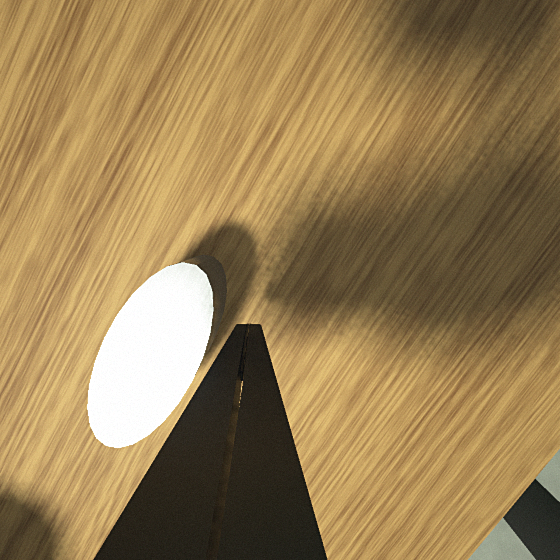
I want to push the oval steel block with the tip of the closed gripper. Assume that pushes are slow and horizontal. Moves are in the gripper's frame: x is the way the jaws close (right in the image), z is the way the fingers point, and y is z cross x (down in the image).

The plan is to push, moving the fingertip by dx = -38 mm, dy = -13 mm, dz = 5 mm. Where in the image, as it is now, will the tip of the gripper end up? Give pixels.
(156, 292)

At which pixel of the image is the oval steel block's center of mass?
(164, 343)

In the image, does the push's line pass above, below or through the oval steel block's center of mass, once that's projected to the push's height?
Above it

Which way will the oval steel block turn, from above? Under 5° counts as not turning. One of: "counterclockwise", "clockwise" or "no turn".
counterclockwise

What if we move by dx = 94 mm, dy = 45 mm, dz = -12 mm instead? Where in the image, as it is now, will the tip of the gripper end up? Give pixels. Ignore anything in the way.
(452, 422)

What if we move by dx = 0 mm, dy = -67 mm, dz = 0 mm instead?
(243, 158)
